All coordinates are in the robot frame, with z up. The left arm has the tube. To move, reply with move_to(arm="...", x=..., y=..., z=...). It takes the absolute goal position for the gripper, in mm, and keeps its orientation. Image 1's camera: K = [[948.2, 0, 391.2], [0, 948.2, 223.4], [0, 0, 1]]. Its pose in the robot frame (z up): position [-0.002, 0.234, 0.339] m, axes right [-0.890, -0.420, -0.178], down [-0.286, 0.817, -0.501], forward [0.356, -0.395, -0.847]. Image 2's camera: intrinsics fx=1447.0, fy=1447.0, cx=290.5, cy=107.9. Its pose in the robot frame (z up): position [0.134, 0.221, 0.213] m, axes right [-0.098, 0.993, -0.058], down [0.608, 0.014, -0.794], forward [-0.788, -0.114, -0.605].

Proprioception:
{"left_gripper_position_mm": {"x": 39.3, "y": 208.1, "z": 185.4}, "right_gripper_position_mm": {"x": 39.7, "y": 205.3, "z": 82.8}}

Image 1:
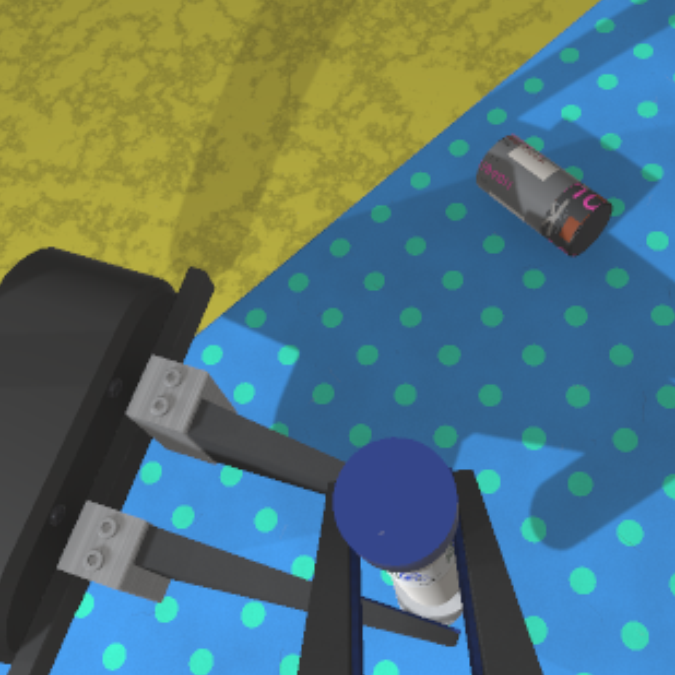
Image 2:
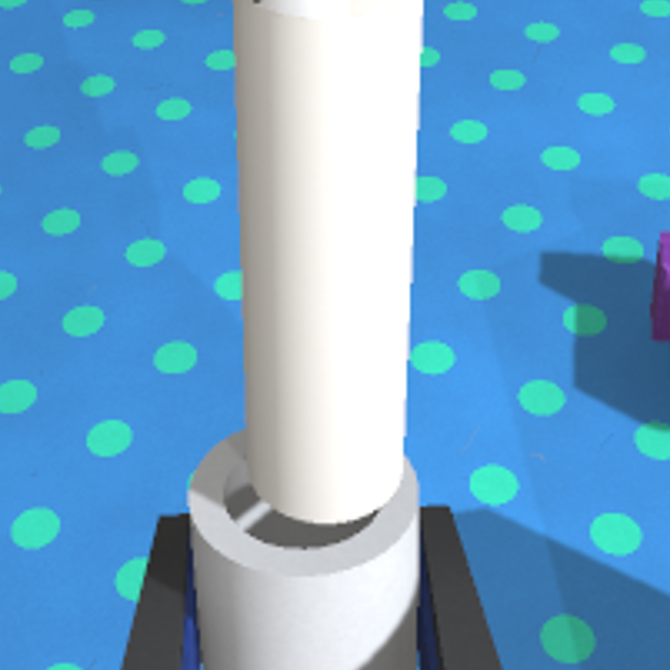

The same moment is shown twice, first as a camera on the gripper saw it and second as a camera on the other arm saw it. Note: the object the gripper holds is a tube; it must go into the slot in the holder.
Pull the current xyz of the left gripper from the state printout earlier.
{"x": 39.3, "y": 208.1, "z": 185.4}

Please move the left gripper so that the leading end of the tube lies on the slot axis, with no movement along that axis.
move_to(arm="left", x=39.0, y=206.0, z=185.4)
